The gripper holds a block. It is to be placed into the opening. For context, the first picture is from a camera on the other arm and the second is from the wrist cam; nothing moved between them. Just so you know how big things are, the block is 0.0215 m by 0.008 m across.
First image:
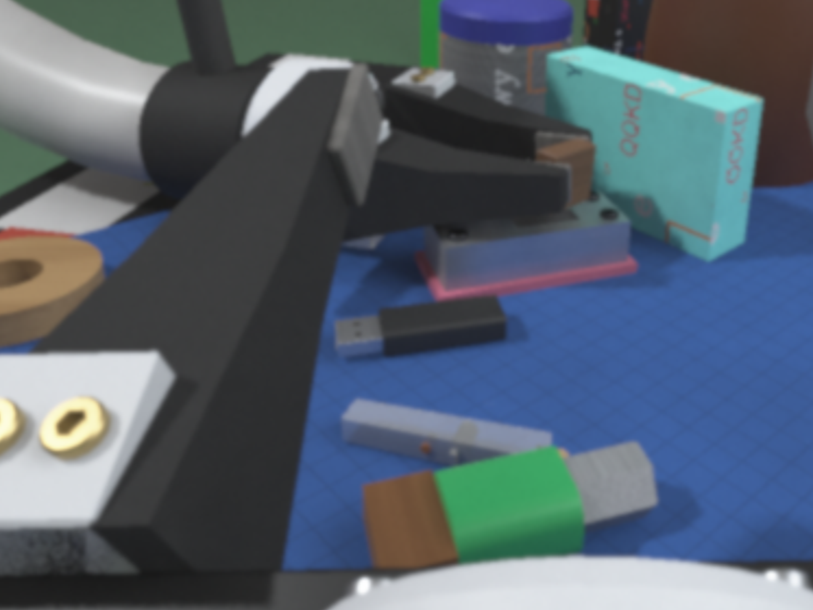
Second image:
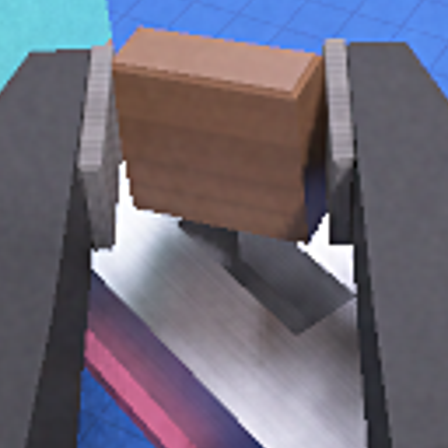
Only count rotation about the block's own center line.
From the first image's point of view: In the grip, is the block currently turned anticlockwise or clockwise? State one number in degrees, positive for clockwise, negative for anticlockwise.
23
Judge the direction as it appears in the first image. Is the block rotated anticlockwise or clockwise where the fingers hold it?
clockwise
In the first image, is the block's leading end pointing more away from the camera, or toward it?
away
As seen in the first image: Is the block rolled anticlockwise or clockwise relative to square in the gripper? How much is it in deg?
clockwise, 23 deg
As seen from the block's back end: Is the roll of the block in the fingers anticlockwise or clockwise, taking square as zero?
clockwise
